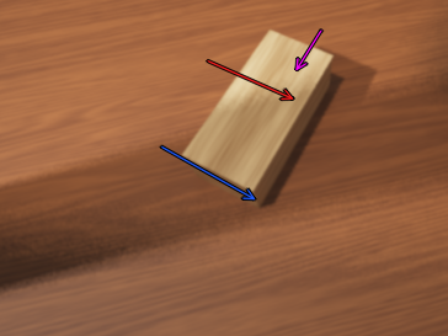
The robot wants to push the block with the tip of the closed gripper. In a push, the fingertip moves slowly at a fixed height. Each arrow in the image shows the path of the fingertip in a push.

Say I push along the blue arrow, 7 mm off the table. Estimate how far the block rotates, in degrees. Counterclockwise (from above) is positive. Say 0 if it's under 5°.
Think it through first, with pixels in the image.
The push goes from (161, 146) to (254, 198).
In the image, it goes mostly right.
The center of mass is at (264, 116). Projected to the push's height, it's at (265, 122).
The push's line passes below the center of mass.
Pushing right, below the center of mass, turns it counterclockwise.
Answer: 49
